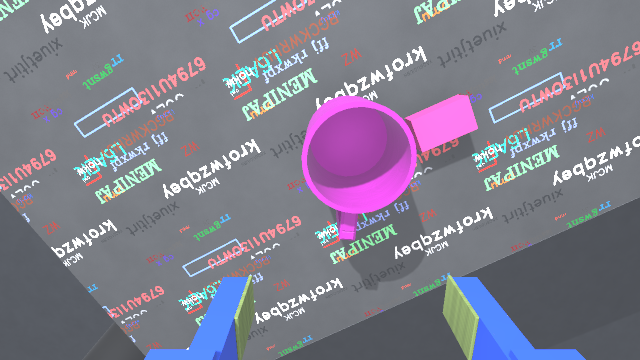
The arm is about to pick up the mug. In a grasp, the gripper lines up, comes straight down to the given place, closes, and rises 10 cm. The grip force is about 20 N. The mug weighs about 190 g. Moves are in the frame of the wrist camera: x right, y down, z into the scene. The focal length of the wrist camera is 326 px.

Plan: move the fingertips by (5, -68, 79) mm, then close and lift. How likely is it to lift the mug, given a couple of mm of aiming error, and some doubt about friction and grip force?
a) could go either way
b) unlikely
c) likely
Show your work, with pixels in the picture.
Open fingertips: (283, 160) and (409, 160)
Their height above the table: 60 mm
Way in: clear.
The fingers overlap it by 22 mm from their tips.
Width at the pads: 73 mm
Once gripped, the pads press on it head-on.
Weight: about 190 g
Center of mass: (351, 153), 2 mm horizontally from the middle of where it's gripped
The pads can hold that.
Answer: c

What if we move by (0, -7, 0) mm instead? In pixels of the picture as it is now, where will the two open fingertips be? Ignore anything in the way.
(253, 279) and (444, 279)

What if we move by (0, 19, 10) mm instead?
(257, 324) and (437, 324)
